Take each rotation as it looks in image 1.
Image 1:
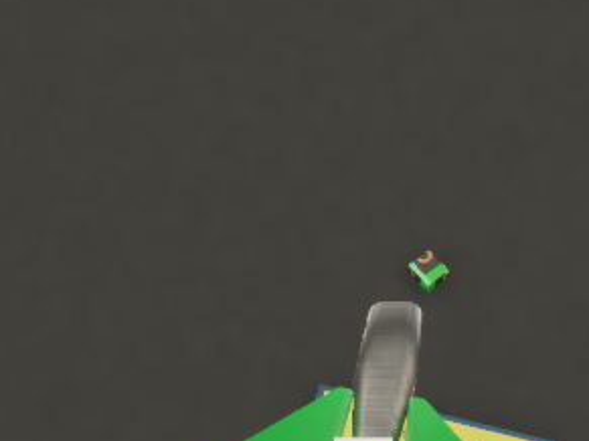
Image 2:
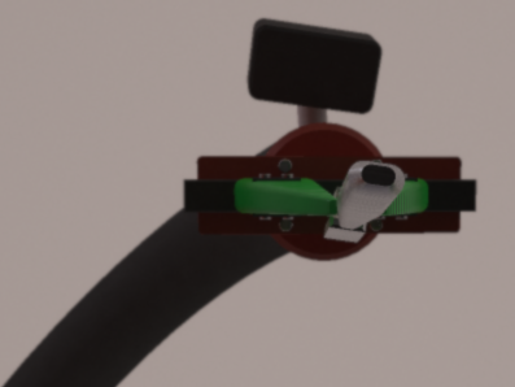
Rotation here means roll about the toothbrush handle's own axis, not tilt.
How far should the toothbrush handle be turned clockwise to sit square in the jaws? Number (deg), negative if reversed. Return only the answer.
8.4
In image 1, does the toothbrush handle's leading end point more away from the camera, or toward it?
away
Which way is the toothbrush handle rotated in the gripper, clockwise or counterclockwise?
counterclockwise
